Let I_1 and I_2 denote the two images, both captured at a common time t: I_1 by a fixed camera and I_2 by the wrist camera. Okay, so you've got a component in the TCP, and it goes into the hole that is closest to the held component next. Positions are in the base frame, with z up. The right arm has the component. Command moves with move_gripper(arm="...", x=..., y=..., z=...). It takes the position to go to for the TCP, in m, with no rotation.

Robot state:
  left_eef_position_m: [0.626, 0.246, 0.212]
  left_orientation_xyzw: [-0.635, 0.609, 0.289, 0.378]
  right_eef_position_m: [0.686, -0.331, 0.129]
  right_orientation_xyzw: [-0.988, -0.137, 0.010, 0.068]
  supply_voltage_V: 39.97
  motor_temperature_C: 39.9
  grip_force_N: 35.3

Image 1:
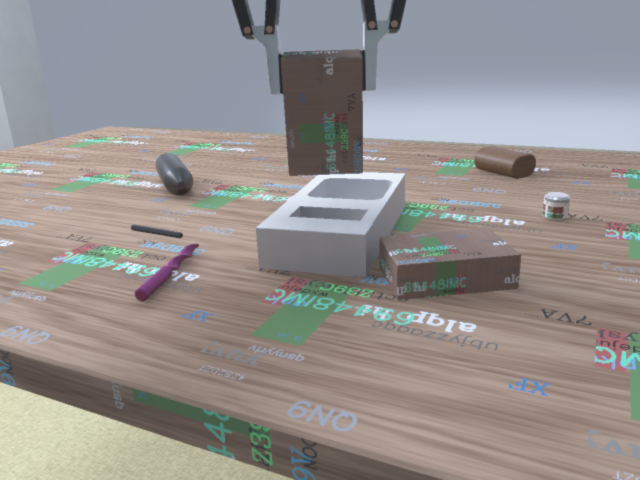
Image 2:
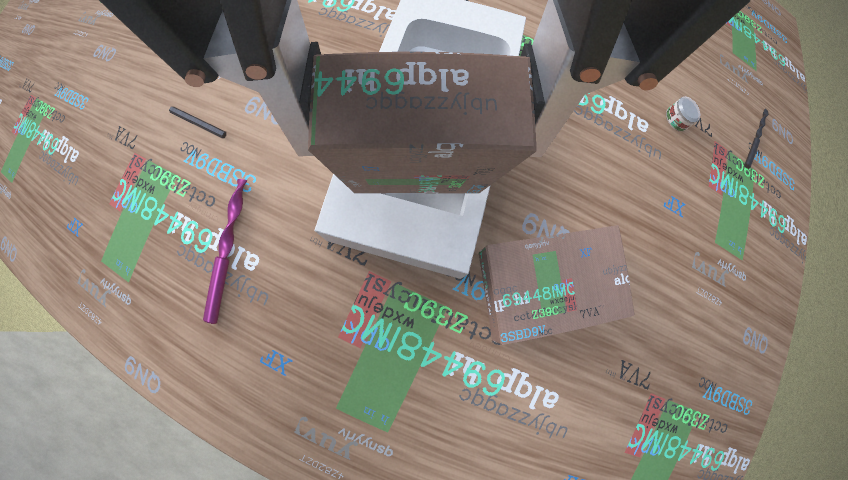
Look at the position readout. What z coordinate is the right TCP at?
0.129

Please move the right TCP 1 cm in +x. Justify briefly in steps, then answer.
Now at [0.686, -0.331, 0.129]
Move by [0.010, 0.000, 0.000]
x: 0.686 + 0.010 = 0.696
y: -0.331 + 0.000 = -0.331
z: 0.129 + 0.000 = 0.129
Answer: move_gripper(arm="right", x=0.696, y=-0.331, z=0.129)
